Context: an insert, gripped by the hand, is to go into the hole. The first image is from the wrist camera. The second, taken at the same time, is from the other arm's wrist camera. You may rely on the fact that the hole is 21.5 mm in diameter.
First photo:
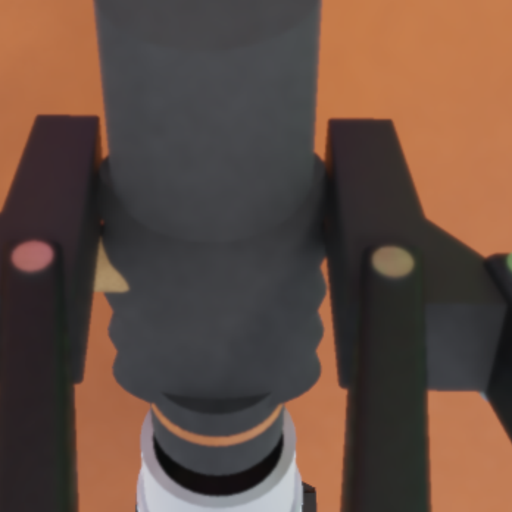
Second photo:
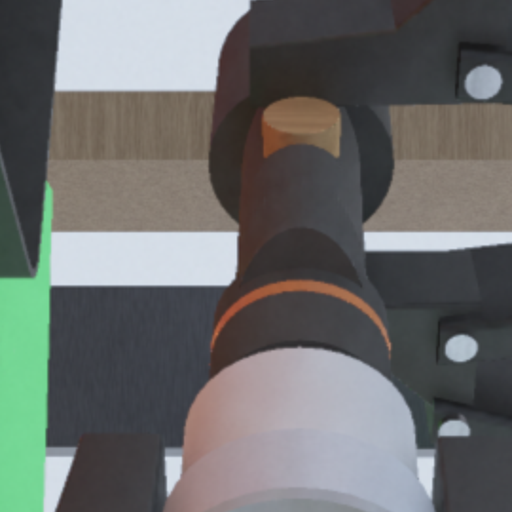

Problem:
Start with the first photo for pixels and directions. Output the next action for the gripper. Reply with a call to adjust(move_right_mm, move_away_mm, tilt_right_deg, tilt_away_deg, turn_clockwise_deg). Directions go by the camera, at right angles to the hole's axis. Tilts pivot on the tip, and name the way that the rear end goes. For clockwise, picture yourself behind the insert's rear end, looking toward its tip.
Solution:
adjust(0.0, 0.0, 0, 0, 0)
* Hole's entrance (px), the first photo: (218, 437)
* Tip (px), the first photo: (217, 419)
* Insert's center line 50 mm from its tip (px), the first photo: (212, 198)
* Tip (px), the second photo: (300, 412)
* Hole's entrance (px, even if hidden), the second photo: (299, 440)
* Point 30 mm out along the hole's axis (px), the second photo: (300, 288)
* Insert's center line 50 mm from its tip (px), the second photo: (300, 186)
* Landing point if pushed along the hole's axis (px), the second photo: (299, 441)
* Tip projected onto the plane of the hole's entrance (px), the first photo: (218, 437)
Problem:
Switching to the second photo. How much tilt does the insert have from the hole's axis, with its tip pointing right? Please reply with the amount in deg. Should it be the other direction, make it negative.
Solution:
0
